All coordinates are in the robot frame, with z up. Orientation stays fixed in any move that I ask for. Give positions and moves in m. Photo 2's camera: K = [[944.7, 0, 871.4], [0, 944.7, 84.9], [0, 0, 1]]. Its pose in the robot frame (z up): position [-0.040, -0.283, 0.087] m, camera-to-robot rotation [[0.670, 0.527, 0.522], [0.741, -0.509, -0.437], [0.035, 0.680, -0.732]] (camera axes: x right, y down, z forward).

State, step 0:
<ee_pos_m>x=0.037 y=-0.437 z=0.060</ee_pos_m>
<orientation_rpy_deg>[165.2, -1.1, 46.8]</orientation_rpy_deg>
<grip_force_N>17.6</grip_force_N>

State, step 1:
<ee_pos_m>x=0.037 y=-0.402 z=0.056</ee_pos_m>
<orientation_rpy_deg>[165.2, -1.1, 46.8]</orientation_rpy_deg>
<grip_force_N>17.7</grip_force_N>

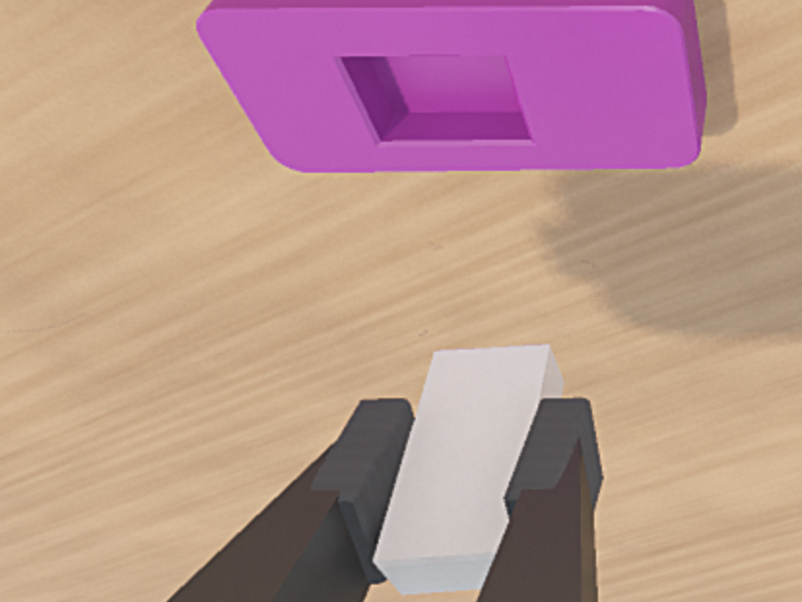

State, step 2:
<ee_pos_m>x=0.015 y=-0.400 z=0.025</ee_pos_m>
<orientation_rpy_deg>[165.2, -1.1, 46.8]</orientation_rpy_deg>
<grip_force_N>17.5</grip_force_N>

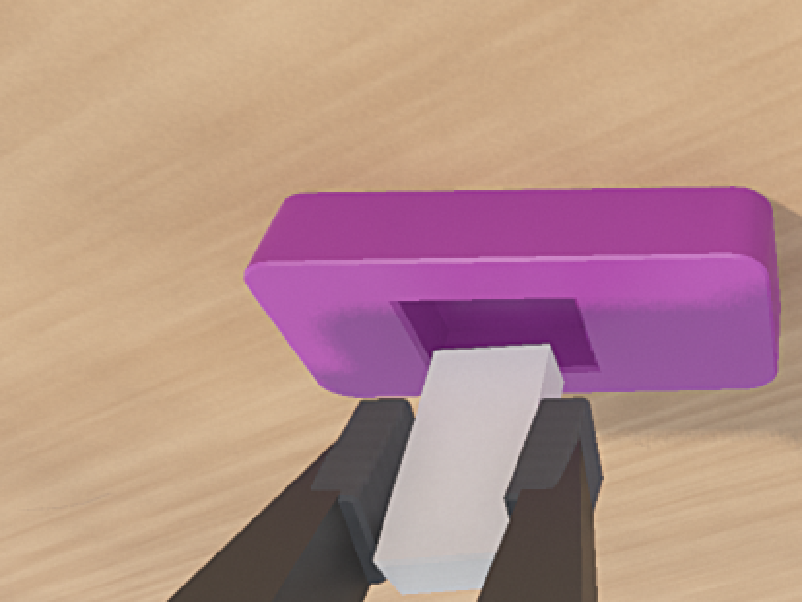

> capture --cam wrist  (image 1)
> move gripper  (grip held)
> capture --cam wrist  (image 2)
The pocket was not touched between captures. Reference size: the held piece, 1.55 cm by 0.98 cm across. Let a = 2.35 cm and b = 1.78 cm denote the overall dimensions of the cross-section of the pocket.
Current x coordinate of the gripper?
0.015

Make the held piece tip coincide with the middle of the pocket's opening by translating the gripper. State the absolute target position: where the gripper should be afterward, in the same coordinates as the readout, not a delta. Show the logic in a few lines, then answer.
Now at x=0.015 y=-0.400 z=0.025
Move by x=-0.002 y=0.002 z=-0.002
x: 0.015 - 0.002 = 0.013
y: -0.400 + 0.002 = -0.398
z: 0.025 - 0.002 = 0.023
Final answer: x=0.013 y=-0.398 z=0.023
